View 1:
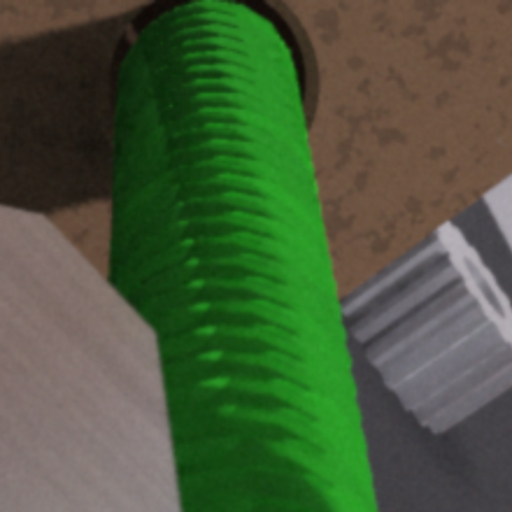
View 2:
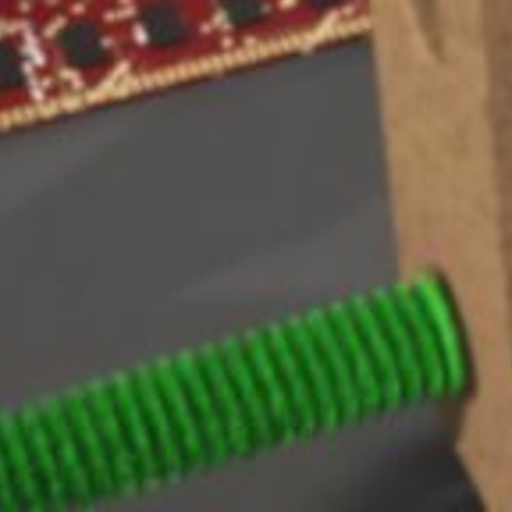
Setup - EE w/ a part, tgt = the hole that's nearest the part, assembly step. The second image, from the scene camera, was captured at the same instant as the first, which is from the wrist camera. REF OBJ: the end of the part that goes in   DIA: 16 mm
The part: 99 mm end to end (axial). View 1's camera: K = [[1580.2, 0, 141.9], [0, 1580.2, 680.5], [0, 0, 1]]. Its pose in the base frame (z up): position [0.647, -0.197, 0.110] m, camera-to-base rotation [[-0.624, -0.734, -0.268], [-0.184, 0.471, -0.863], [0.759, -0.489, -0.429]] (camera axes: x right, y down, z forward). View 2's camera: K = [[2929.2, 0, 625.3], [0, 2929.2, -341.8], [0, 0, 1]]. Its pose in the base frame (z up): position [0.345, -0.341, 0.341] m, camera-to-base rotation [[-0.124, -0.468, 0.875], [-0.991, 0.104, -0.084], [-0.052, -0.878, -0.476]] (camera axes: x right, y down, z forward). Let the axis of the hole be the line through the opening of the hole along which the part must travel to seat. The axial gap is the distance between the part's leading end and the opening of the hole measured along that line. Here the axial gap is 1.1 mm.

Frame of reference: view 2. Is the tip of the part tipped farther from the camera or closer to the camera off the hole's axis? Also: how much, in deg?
0 degrees
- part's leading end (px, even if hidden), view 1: [207, 91]
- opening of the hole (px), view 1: [207, 92]
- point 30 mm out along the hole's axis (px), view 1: [216, 243]
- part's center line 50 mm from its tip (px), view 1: [225, 385]
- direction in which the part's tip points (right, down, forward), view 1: [0.01, -0.65, 0.76]
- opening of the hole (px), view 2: [452, 334]
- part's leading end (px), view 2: [443, 333]
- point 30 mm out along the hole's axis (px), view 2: [232, 404]
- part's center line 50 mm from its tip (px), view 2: [70, 452]
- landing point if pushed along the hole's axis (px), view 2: [451, 330]
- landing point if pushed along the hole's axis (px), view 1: [207, 86]
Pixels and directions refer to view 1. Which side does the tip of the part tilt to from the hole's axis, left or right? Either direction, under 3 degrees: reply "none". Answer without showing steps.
none
